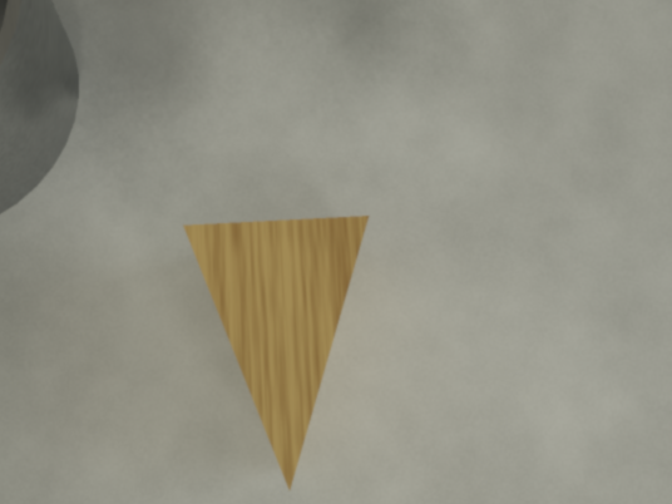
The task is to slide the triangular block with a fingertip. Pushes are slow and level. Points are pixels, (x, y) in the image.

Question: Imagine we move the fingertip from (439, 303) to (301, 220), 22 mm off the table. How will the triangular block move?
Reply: It slides, and turns counterclockwise by about 45° (seen from above).
